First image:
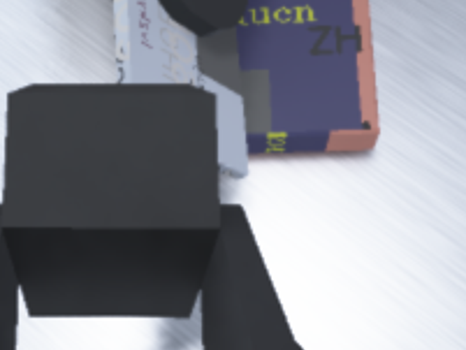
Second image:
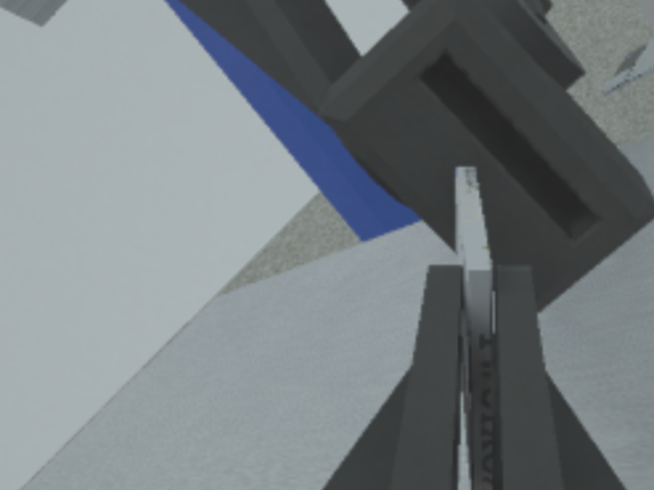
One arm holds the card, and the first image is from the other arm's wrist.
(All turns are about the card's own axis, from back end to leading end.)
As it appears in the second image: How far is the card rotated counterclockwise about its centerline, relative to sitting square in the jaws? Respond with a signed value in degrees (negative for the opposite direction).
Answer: 2

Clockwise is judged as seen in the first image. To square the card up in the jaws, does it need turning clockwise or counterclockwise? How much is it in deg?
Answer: 2 deg counterclockwise

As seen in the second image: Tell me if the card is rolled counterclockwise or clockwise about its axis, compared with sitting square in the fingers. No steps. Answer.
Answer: Counterclockwise

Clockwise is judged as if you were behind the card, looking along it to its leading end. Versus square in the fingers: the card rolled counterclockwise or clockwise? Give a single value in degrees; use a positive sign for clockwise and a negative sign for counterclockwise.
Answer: -2
